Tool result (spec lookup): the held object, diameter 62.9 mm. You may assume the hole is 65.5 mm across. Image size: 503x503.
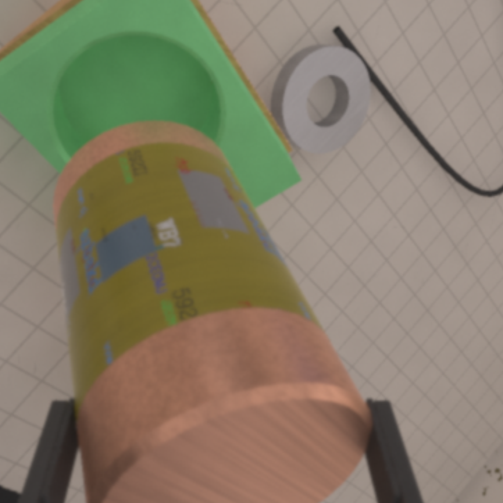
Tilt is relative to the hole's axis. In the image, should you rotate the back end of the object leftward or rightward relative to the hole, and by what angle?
Leftward, 9°

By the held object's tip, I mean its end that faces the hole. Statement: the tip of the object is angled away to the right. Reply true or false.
false

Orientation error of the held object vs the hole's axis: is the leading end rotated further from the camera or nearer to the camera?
Nearer

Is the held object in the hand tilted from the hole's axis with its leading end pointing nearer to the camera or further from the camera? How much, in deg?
Nearer, 4°

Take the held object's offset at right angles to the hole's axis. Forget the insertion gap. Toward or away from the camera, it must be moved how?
Toward the camera

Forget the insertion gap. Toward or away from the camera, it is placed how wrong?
Too far away from the camera
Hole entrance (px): x=138, y=120
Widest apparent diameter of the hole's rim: 168 px
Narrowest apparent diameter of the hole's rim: 154 px
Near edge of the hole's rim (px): x=134, y=36
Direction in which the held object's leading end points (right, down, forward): [-0.29, -0.59, 0.75]
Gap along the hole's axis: 37.0 mm
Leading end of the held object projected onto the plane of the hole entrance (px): x=143, y=149
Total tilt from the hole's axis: 10°
